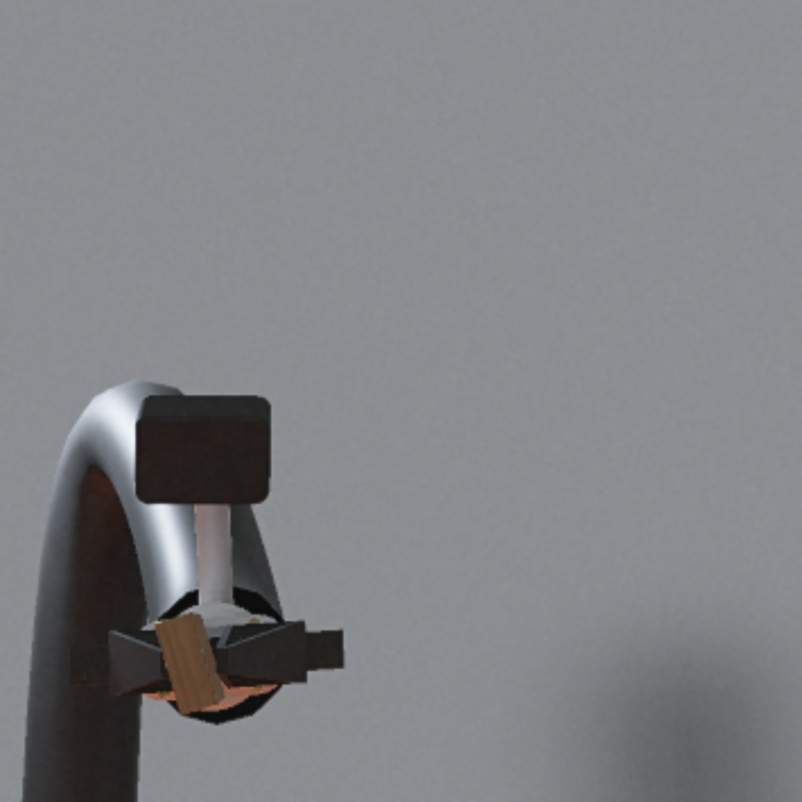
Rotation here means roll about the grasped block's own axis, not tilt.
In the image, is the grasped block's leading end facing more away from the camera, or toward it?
Toward
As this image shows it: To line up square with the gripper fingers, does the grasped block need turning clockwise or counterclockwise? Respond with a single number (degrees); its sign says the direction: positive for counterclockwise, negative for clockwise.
-15
